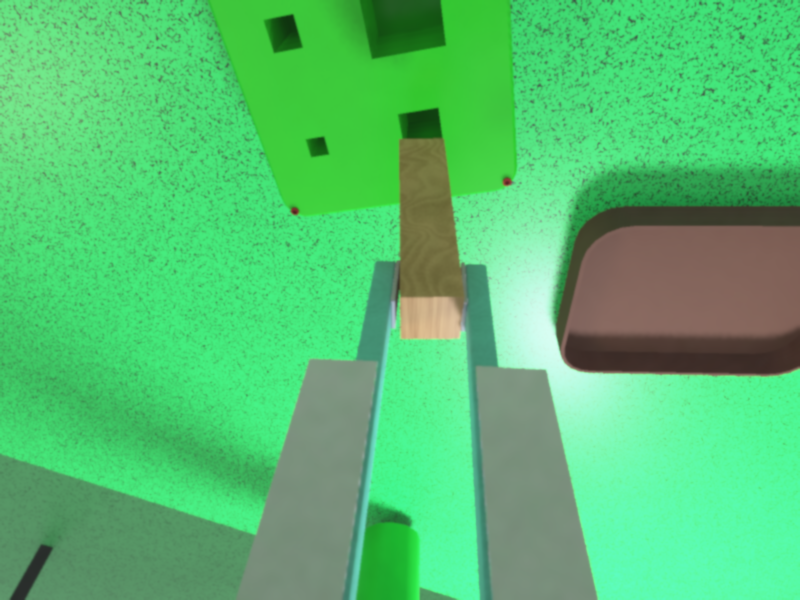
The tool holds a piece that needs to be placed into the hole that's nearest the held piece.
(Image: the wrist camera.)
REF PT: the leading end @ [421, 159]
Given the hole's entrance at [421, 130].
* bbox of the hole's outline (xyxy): [397, 107, 443, 152]
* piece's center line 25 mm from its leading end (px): [423, 192]
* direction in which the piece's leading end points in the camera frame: [0.00, -0.71, 0.70]
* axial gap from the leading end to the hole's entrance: 31.2 mm
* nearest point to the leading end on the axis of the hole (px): [419, 160]
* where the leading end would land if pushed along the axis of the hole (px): [422, 129]
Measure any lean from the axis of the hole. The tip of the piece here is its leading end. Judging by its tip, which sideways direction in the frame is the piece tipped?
Left
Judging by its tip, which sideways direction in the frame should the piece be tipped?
Right
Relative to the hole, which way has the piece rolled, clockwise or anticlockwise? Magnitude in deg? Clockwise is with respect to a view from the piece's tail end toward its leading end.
10° clockwise
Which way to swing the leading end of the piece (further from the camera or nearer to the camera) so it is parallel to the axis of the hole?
further
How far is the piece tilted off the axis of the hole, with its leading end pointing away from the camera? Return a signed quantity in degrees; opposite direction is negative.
-5
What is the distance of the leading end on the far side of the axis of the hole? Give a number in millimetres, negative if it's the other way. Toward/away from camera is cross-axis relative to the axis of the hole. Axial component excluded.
-0.7
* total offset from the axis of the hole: 0.9 mm
